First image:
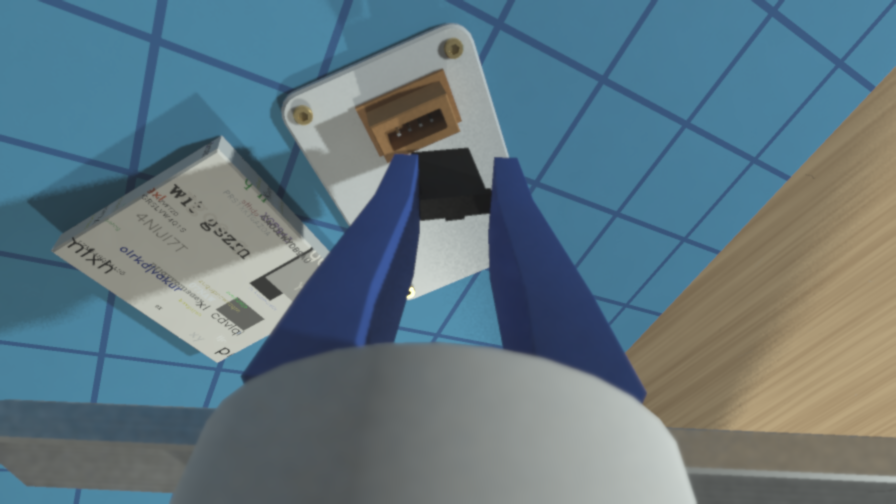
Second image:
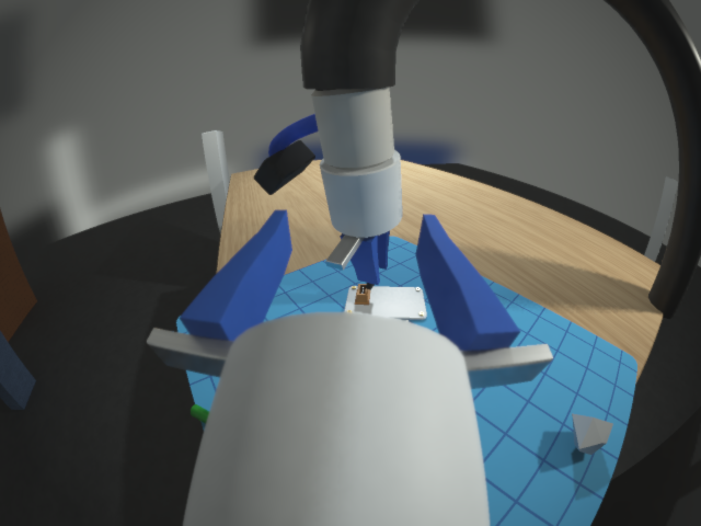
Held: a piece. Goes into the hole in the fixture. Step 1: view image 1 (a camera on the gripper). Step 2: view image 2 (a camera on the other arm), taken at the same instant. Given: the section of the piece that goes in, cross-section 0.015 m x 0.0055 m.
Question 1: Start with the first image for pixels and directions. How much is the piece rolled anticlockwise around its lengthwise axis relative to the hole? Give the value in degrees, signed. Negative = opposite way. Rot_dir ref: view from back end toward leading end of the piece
-20

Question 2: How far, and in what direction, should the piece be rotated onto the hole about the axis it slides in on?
20 degrees counterclockwise

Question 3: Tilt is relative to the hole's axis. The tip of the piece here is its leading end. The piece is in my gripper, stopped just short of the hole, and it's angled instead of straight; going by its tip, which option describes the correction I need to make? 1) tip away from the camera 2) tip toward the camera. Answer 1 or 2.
1

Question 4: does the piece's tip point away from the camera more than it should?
no

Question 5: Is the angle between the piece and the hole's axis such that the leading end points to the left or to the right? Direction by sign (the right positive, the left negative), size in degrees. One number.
3

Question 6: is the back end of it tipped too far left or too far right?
left

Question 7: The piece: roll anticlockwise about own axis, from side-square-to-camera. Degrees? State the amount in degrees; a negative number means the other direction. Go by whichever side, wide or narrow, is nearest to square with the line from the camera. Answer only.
-17

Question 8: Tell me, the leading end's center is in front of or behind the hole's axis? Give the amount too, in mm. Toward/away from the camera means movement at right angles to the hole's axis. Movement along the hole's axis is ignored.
8 mm behind

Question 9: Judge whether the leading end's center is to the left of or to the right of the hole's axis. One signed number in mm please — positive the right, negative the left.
3

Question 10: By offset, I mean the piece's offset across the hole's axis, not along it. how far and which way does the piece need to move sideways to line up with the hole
3 mm left
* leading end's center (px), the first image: (439, 158)
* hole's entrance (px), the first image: (416, 130)
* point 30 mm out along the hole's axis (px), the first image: (440, 192)
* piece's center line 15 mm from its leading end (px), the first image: (451, 193)
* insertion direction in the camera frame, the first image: [-0.21, -0.61, 0.76]
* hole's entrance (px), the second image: (362, 289)
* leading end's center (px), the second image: (371, 285)
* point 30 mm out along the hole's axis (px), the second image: (362, 263)
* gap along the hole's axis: 3 mm
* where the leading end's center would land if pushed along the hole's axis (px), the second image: (371, 287)
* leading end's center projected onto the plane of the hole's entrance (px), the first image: (437, 153)

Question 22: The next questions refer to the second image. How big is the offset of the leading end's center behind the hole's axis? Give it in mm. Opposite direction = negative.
2

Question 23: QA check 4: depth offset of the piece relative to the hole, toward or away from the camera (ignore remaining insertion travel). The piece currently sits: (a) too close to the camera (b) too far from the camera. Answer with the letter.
b
